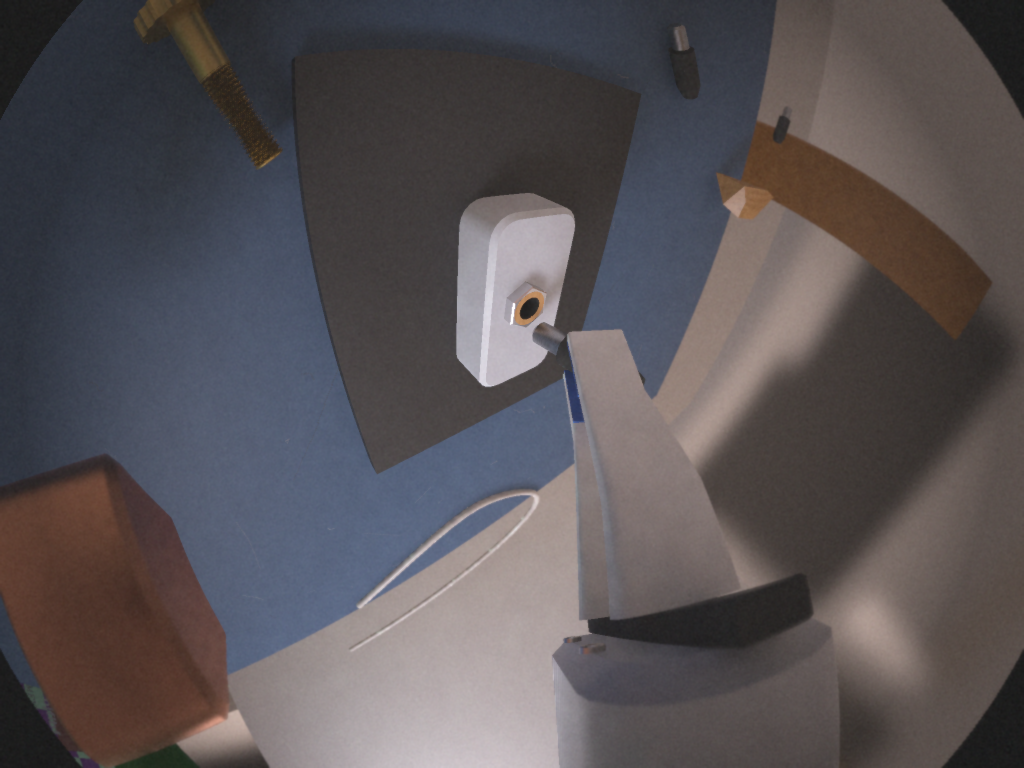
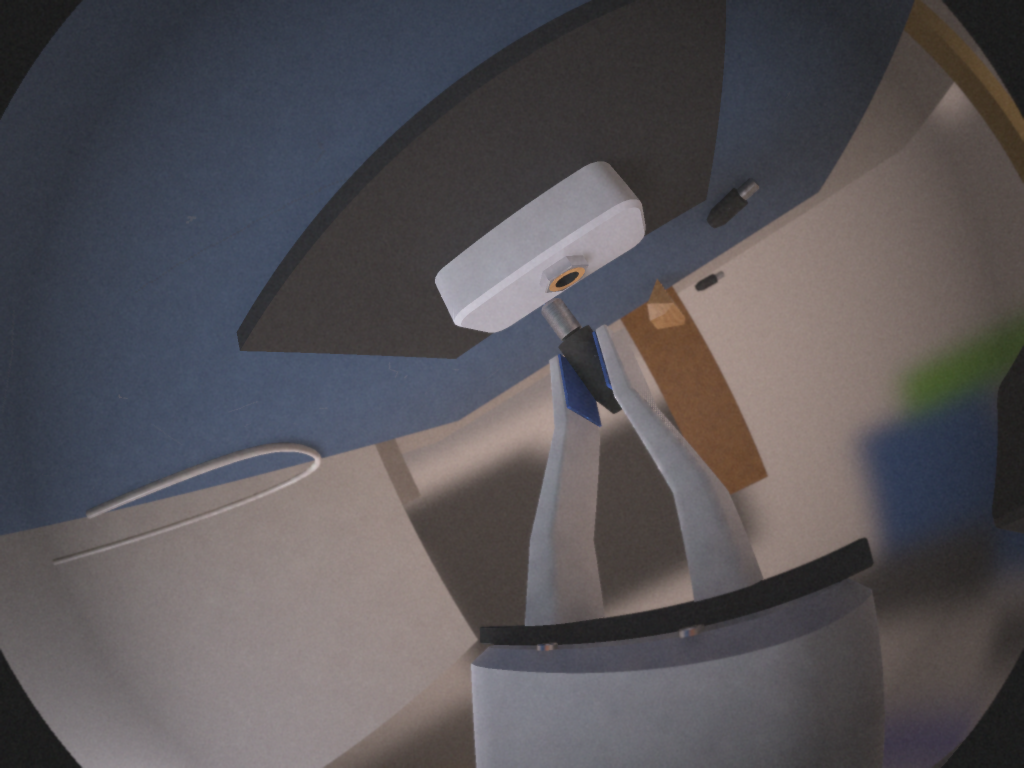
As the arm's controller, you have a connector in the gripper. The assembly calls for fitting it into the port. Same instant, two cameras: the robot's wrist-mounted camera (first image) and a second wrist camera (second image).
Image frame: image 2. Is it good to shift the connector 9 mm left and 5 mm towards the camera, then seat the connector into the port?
No. That move goes the wrong way. Tilt the connector's tail end 7° left and 5° towards the camera, pivoting on its tip. Move the connector 9 mm right and 5 mm towards the camera. Then push it straight in.
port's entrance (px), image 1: (529, 308)
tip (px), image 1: (537, 331)
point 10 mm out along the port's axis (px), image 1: (549, 323)
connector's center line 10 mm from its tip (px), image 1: (558, 343)
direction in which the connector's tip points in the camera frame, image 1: [-0.70, -0.49, 0.52]
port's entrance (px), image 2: (567, 279)
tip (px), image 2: (549, 303)
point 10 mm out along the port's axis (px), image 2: (582, 304)
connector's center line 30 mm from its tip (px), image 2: (601, 375)
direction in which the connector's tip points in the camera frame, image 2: [-0.57, -0.82, 0.10]
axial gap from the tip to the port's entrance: 2 mm
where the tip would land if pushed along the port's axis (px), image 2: (545, 297)
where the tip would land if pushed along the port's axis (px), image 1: (533, 328)
